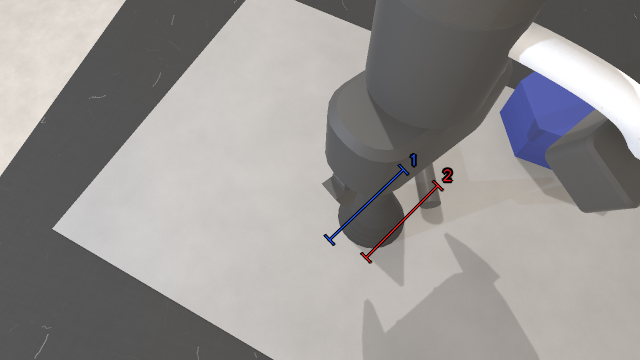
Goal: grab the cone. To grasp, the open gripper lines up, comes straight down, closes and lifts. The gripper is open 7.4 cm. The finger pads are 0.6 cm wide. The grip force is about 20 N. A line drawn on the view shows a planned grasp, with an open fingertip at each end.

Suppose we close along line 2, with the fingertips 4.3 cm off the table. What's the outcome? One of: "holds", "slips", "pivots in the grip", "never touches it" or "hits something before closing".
never touches it
